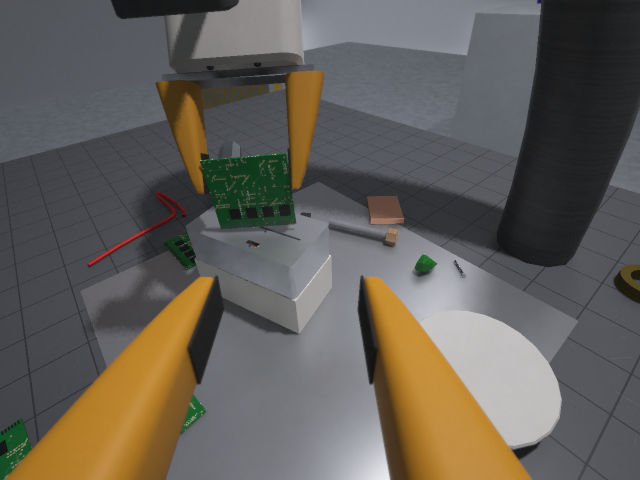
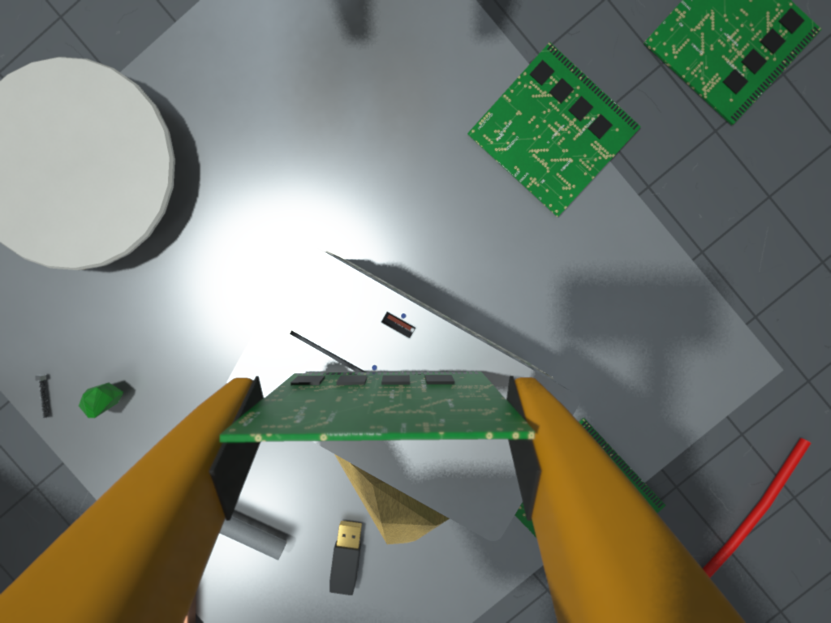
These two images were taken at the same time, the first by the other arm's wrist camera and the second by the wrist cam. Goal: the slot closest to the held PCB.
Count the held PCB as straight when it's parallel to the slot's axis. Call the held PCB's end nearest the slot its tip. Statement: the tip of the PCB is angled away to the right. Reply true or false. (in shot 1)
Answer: true

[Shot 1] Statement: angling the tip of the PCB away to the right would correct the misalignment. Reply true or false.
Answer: false

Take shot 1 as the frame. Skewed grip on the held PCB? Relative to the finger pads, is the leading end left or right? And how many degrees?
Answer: 1.7° right

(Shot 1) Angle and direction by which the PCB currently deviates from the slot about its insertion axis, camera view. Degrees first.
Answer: 29.4° counterclockwise

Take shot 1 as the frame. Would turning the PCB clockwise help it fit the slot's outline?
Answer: Yes.

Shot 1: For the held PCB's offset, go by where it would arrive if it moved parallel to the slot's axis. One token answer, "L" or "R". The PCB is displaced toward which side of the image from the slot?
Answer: L

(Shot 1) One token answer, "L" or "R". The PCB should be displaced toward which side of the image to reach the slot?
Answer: R

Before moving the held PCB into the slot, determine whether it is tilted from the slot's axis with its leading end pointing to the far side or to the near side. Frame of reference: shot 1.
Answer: near side

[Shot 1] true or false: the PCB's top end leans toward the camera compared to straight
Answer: false
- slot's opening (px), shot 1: (268, 229)
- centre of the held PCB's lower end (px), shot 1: (258, 226)
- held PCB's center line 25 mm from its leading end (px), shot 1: (252, 201)
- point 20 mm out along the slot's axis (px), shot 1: (264, 210)
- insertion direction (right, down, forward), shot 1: [0.05, 0.80, 0.60]
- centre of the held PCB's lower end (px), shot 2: (388, 374)
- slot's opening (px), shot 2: (369, 376)
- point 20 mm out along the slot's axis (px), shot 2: (362, 387)
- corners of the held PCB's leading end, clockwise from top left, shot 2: (297, 372), (477, 371), (477, 375), (298, 377)
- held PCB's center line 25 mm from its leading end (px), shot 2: (385, 391)
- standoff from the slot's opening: 5 mm
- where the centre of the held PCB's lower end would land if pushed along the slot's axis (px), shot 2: (389, 371)
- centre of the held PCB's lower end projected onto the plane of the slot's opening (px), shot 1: (259, 230)

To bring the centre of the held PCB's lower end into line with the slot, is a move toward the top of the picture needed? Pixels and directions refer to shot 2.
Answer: no

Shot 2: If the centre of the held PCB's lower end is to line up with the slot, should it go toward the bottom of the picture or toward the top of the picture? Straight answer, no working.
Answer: down
